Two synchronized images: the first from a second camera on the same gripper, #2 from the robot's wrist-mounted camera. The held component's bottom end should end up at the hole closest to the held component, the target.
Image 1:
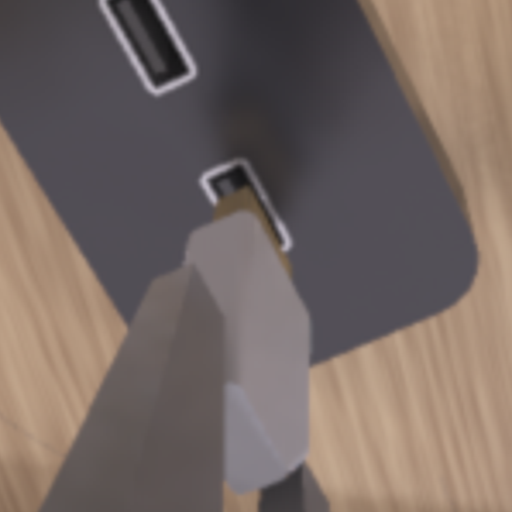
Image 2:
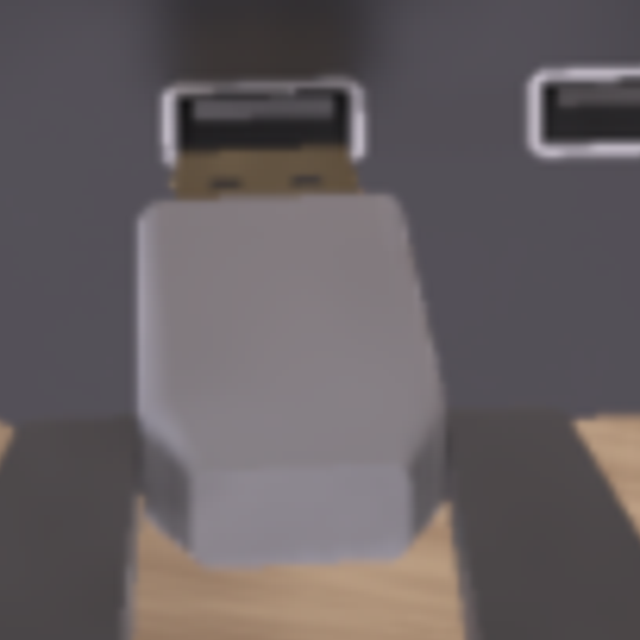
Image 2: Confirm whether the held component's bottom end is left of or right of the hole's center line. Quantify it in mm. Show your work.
Leading end at (263, 179), hole at (263, 124)
Gap along the axis ≈ 7.0 mm
Pushed straight in, it lands at (262, 140)
Its miss has a component of 0.8 px left
Scale that way ≈ 14.4 px/mm
Offset = 0.8 / 14.4 = 0.1 mm
So: Left, 0.1 mm
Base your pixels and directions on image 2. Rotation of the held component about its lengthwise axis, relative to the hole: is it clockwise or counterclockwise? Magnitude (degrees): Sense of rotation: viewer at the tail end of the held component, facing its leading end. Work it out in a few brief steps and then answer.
Across its leading end, its midline runs from (174, 183) to (352, 176)
Matched to the hole, that would run from (174, 184) to (352, 175)
So it's rolled about 1° clockwise
So: Clockwise, 1 degree
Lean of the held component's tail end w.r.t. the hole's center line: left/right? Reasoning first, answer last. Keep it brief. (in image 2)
Leading end at (263, 179)
30 mm back along its center line: (286, 385)
If it were straight, that would be at (267, 386)
The difference has a component of 18.9 px right
At about 17.5 px/mm, that's 18.9 / 17.5 = 1.1 mm
Its tail end leans asin(1.1 / 30) = 2° that way, so its leading end points left
So: Right
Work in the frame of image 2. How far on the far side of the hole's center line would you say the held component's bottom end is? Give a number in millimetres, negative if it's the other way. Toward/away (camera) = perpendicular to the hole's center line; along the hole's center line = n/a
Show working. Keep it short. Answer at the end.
Image 2: leading end at (263, 179), hole at (263, 124)
Image 1: leading end at (254, 234), hole at (246, 212)
Let g be the gap along the axis, d the offset away from image 2's camera, and s the offset to the right in image 2
s ≈ -0.1 mm
In image 2 it looks 3.7 mm out along the axis: 0.37 g + 0.93 d = 3.7
In image 1 it looks 2.6 mm out along the axis: 0.44 g - 0.43 d - 0.79 s = 2.6
Solving: g = 6.9 mm, d = 1.2 mm
So: 1.2
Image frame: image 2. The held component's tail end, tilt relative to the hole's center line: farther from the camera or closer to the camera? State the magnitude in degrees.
0 degrees
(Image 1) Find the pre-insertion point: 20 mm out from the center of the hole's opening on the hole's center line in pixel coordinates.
(241, 290)
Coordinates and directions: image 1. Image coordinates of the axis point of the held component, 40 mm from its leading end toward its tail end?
(238, 412)
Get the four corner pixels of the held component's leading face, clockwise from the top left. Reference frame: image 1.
(214, 199), (249, 185), (293, 268), (259, 282)
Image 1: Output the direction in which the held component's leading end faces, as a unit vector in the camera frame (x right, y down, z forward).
[0.01, -0.41, 0.91]
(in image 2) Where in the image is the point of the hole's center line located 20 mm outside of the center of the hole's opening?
(265, 243)
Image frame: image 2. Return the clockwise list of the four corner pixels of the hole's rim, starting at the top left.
(170, 93), (352, 86), (354, 154), (174, 161)
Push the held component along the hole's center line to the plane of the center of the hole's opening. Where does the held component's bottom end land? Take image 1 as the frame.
(255, 208)
